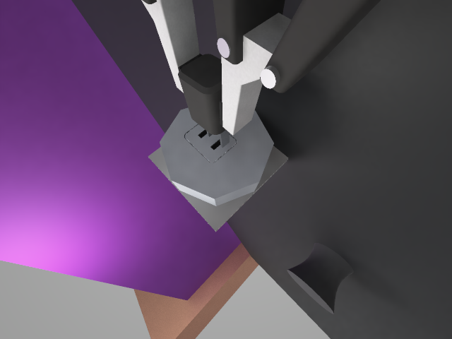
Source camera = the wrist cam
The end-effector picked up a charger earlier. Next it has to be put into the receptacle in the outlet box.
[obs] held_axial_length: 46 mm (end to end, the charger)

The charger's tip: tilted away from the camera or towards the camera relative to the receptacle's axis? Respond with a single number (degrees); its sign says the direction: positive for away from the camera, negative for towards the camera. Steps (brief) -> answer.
If it were straight, the charger would be seen about 33° from end-on
It's seen about 39° from end-on
Its back end leans 39 - 33 = 6° away from the camera, so its tip points towards the camera
So: -6

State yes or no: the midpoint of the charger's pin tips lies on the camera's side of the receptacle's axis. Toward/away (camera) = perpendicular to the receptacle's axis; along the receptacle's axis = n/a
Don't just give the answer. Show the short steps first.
Tip at [218, 139], receptacle at [210, 138]
Gap along the axis ≈ 4.3 mm
Pushed straight in, it lands at [218, 142]
Its miss has a component of 4.8 px towards the camera
Scale that way ≈ 1.28 px/mm
Offset = 4.8 / 1.28 = 3.8 mm
So: Yes

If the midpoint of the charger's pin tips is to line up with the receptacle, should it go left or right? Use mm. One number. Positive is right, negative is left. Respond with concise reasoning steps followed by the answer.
Tip at [218, 139], receptacle at [210, 138]
Gap along the axis ≈ 4.3 mm
Pushed straight in, it lands at [218, 142]
Its miss has a component of 8.0 px right
Scale that way ≈ 1.49 px/mm
Offset = 8.0 / 1.49 = 5.4 mm
So: -5.4

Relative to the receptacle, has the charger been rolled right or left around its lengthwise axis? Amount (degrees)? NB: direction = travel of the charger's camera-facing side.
0°

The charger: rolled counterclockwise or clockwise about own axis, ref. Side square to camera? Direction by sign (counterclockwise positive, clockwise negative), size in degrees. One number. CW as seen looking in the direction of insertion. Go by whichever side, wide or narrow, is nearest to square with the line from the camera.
36
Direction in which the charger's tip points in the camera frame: [0.06, 0.47, 0.88]
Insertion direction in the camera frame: [0.00, 0.37, 0.93]
